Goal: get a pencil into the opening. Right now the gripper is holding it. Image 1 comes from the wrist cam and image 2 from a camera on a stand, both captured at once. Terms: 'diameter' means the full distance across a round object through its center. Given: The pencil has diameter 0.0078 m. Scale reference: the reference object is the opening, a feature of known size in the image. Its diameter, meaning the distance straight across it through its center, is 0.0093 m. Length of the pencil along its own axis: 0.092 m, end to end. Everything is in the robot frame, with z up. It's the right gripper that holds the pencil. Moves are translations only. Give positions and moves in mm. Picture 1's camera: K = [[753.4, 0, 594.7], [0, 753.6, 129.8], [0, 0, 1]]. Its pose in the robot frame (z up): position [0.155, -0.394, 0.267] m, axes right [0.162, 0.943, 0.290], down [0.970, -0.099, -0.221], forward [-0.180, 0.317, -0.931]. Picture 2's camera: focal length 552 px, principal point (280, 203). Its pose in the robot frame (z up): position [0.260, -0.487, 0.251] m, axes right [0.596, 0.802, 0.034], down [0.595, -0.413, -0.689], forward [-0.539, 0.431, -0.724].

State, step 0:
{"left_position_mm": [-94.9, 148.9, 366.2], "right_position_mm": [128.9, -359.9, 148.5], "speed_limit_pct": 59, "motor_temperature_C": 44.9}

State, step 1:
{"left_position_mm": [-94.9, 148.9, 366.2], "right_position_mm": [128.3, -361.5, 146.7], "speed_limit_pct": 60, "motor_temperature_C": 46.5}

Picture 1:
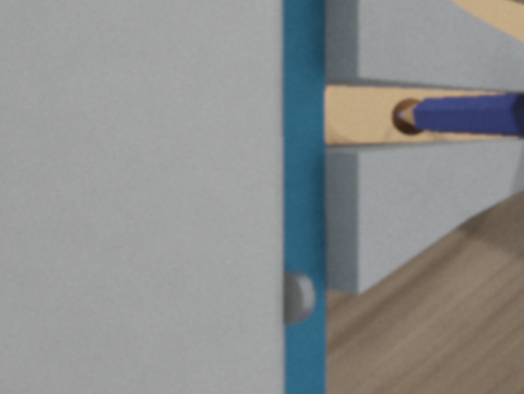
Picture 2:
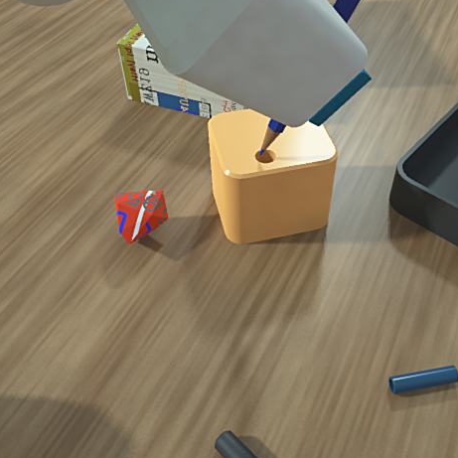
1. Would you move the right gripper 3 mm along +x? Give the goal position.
[131.3, -361.5, 146.7]
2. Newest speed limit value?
60%
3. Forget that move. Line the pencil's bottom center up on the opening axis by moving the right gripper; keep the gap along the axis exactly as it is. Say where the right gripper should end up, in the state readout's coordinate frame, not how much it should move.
[128.5, -358.7, 146.7]
